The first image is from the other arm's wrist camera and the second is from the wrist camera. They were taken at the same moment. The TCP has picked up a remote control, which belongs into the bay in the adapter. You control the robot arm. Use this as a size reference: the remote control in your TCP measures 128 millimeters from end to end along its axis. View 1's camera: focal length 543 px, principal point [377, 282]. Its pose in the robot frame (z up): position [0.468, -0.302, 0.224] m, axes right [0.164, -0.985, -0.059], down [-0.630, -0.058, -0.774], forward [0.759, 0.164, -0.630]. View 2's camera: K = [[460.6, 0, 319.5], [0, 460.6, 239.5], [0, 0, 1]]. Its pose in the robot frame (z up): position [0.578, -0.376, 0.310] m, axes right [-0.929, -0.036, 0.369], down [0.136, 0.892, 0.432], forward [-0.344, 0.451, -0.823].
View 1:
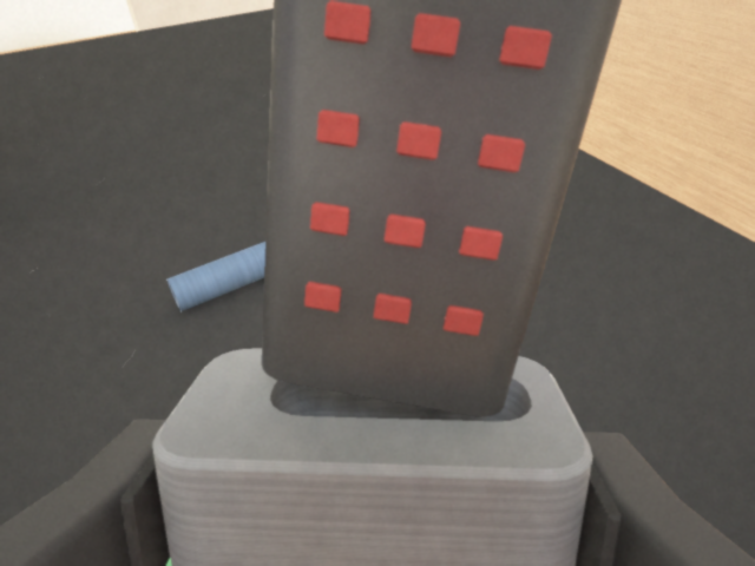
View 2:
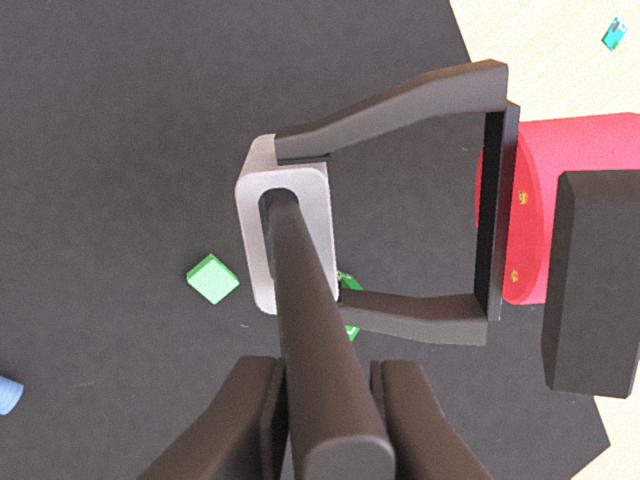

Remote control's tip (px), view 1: [382, 377]
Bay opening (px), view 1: [399, 392]
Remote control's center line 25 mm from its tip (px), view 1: [404, 240]
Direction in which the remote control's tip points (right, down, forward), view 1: [-0.12, 0.89, 0.45]
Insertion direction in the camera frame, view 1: [0.00, 0.94, 0.33]
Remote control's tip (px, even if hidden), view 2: [286, 248]
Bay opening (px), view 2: [283, 238]
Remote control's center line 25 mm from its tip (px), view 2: [291, 272]
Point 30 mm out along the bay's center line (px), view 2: [280, 277]
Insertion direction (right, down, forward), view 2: [-0.03, -0.45, 0.89]
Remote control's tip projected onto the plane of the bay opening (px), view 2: [287, 245]
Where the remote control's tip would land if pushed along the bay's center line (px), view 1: [382, 394]

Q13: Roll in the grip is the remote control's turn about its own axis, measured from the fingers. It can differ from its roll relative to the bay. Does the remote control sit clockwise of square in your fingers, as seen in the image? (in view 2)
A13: No

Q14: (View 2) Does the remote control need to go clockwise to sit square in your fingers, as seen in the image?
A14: Yes

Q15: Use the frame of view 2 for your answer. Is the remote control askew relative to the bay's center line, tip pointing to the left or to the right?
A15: Left

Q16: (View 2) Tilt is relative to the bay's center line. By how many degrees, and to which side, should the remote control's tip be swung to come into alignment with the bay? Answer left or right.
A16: 5 degrees, right

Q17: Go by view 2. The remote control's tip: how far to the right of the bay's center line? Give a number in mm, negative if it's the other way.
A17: 2

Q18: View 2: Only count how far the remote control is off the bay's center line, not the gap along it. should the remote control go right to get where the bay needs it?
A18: no

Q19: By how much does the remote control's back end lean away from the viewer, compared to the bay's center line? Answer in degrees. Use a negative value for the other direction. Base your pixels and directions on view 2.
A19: -9

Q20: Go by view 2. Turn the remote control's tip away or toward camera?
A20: toward

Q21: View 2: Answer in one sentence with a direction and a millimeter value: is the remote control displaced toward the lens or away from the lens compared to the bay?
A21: It is displaced 3 mm away from the lens.

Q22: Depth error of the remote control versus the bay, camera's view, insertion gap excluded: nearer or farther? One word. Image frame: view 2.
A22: farther

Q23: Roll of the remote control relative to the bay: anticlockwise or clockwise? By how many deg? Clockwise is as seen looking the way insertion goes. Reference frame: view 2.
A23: 4° clockwise
